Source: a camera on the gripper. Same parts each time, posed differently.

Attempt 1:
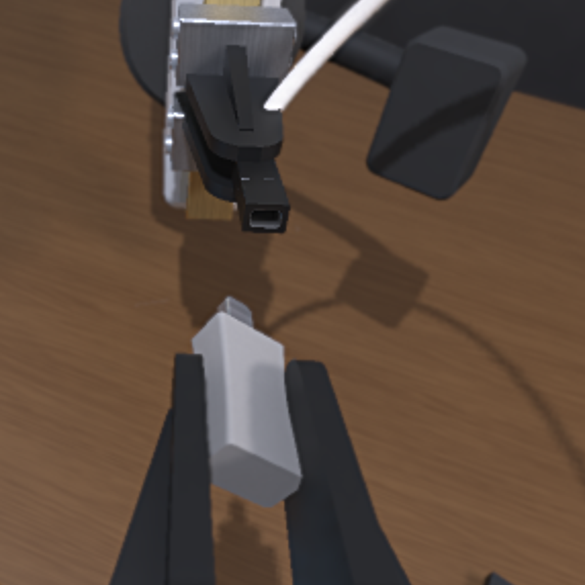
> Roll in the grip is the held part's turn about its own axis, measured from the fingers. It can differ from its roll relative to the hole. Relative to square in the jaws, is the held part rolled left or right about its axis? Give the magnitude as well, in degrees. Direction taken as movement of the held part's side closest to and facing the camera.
right, 31°
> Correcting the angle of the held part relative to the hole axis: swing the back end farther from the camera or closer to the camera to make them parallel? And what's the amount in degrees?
closer, 1°
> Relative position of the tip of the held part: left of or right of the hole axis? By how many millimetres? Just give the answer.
left, 8.4 mm
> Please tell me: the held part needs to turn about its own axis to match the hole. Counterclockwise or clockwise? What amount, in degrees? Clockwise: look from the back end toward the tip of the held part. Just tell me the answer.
counterclockwise, 31°
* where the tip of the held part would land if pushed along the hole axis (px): [220, 214]

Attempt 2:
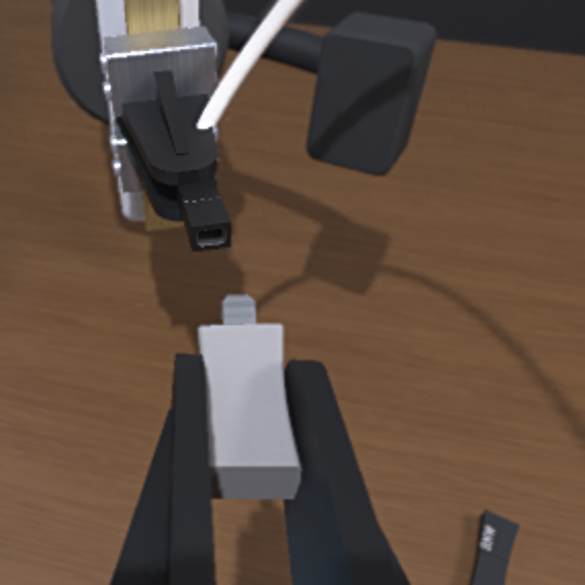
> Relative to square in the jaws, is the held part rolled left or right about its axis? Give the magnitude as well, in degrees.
left, 8°
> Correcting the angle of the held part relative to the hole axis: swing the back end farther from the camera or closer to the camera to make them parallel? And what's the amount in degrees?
closer, 1°
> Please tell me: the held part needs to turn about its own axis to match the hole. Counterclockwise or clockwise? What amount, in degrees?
clockwise, 2°
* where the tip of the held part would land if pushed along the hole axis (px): [199, 190]

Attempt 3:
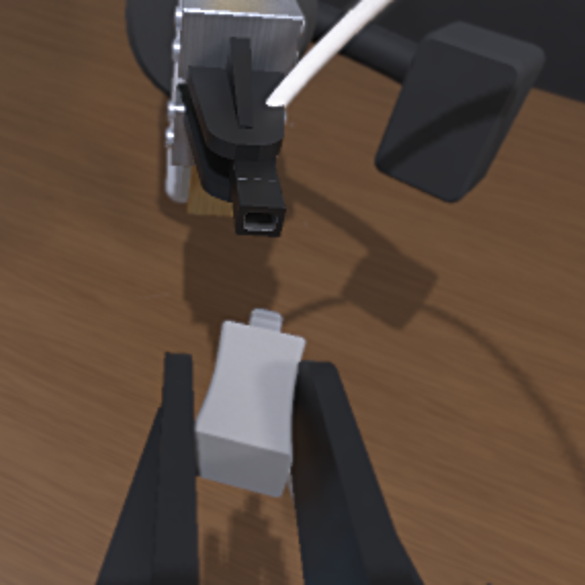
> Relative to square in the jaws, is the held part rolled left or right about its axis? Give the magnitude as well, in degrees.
right, 3°
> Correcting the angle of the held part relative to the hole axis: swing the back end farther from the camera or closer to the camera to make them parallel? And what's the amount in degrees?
farther, 9°
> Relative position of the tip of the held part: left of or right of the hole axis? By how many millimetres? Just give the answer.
left, 1.4 mm
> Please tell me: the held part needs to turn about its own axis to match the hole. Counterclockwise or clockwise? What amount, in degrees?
counterclockwise, 1°
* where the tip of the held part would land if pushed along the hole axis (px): [254, 231]

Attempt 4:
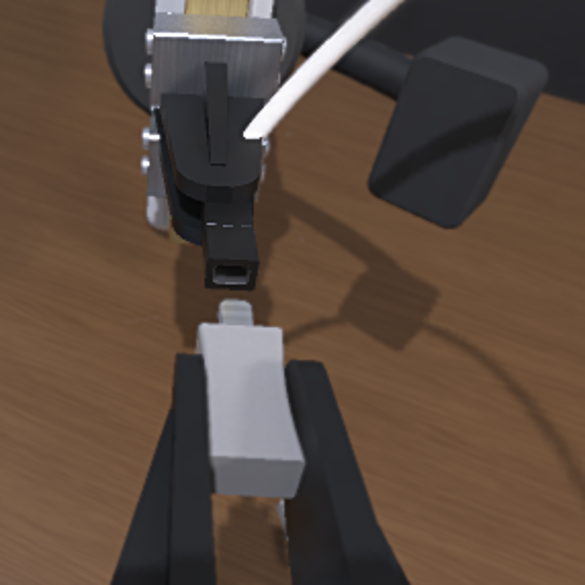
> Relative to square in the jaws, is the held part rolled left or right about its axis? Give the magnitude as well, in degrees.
0°
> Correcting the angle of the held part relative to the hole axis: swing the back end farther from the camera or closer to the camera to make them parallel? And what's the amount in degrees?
0°
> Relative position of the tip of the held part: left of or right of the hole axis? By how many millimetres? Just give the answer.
0.0 mm
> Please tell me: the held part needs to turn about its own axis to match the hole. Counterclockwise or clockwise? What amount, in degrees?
0°
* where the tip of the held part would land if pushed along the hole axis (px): [231, 274]

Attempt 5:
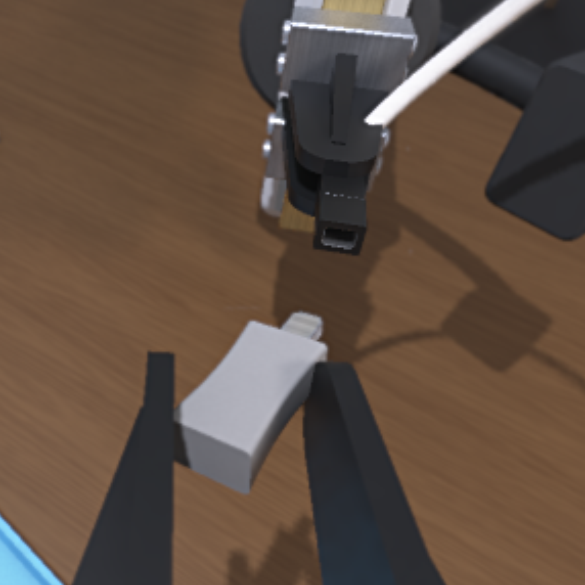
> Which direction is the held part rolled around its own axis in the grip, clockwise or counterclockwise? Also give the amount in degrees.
counterclockwise, 7°
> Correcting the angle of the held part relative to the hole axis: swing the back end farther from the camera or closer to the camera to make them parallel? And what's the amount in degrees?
farther, 5°
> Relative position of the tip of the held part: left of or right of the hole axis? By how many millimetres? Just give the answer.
left, 4.3 mm
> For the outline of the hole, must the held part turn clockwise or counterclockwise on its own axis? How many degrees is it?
clockwise, 7°
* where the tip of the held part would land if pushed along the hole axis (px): [315, 236]

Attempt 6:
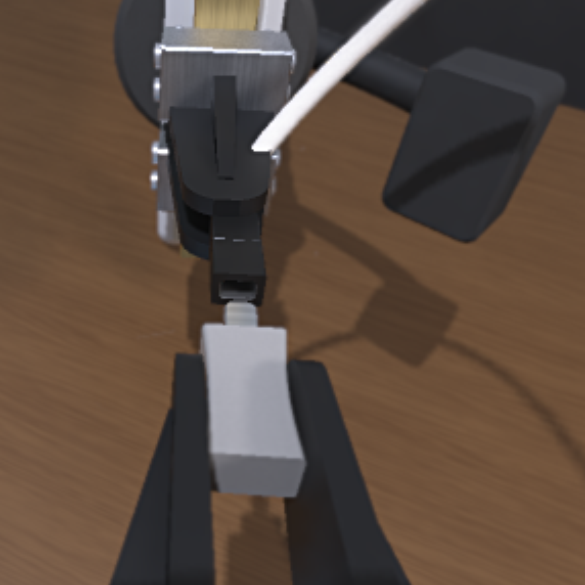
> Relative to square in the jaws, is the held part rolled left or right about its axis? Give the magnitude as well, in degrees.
left, 1°
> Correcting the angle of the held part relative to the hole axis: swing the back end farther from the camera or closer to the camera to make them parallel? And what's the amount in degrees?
0°
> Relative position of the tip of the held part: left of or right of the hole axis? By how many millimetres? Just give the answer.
0.0 mm
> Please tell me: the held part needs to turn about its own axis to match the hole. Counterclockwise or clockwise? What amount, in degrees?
0°
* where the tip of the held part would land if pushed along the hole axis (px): [238, 289]
